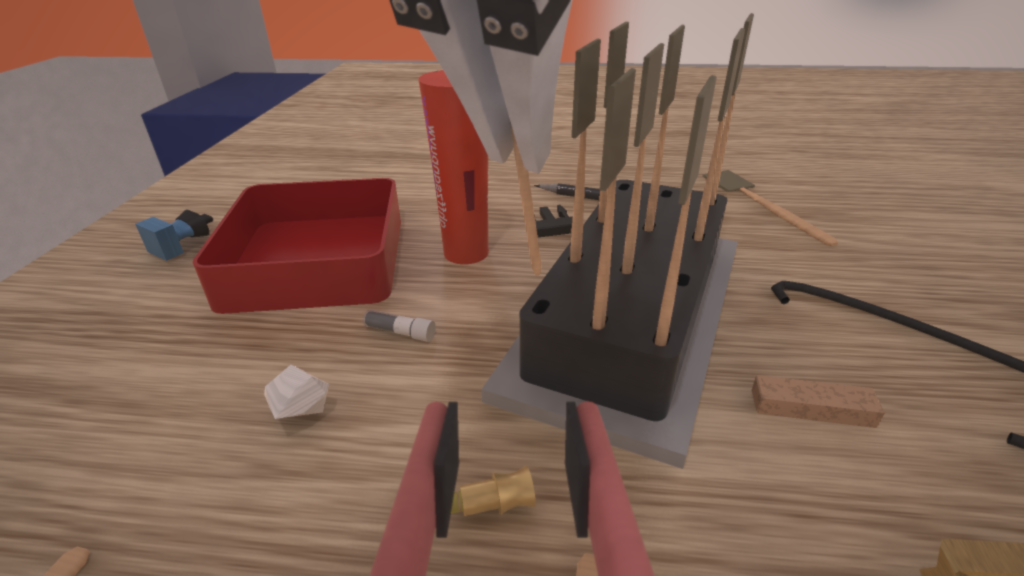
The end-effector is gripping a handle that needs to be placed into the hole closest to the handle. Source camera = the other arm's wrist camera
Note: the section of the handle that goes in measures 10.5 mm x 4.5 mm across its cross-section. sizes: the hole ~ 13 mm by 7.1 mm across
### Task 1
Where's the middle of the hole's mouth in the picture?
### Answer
(541, 306)
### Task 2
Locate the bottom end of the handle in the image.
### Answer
(537, 272)
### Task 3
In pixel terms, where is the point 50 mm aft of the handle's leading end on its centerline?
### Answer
(522, 171)
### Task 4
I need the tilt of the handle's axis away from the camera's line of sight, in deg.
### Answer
60°
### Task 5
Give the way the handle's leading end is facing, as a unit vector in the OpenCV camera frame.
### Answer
[0.15, 0.85, 0.51]
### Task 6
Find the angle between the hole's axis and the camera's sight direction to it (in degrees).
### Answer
54°
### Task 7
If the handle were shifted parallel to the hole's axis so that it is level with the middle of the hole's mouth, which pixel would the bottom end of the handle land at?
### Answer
(536, 313)
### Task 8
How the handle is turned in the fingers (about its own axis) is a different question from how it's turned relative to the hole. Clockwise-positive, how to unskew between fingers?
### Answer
+29°
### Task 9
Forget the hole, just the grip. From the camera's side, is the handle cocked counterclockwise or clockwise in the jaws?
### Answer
counterclockwise
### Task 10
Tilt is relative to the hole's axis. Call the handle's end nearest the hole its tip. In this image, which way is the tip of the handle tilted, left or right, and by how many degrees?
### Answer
Right, 8 degrees
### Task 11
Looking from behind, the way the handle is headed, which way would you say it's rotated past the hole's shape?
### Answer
Counterclockwise.
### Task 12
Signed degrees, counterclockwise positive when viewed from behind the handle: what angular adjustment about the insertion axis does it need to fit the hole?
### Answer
-29
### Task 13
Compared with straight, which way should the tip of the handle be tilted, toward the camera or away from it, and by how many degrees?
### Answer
Away from the camera, 3°
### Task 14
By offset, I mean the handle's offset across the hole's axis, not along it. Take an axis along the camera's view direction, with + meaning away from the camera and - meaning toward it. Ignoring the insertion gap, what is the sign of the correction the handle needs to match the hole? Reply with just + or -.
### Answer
+
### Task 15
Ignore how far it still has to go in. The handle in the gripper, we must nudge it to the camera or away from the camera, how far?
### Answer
Away from the camera, 5.5 mm.
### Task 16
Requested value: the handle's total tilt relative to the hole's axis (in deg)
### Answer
9°
